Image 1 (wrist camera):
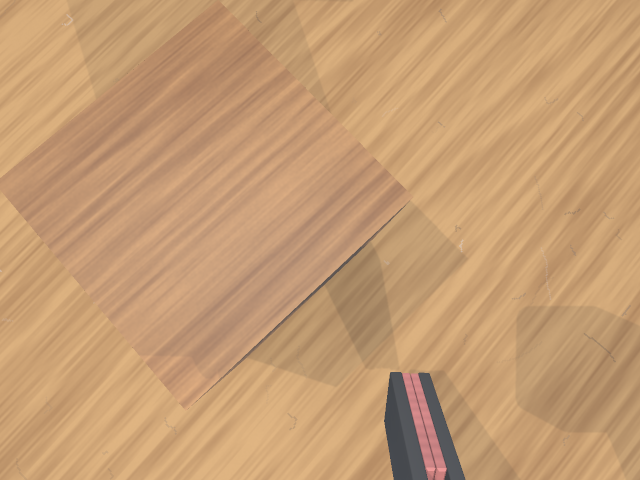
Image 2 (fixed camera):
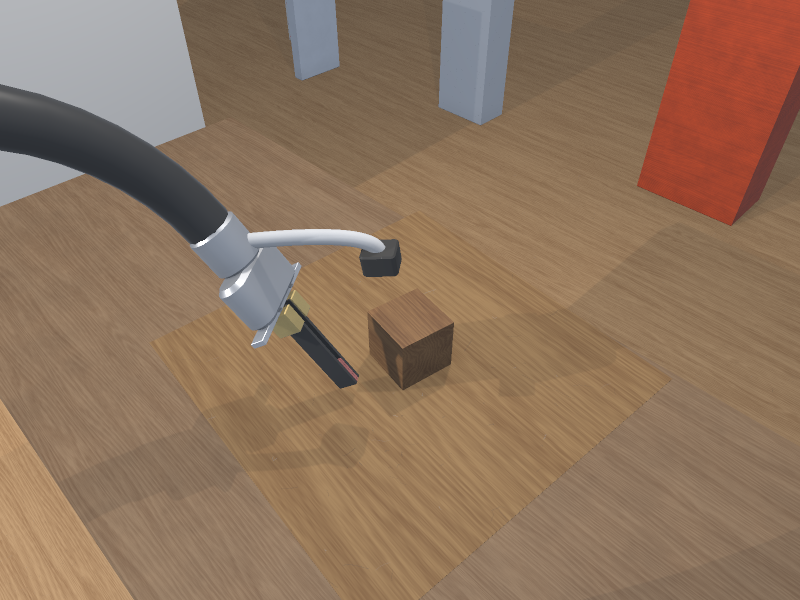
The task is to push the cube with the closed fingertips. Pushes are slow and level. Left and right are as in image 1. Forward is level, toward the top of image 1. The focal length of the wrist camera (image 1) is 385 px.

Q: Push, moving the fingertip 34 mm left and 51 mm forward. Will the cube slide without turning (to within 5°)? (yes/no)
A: no
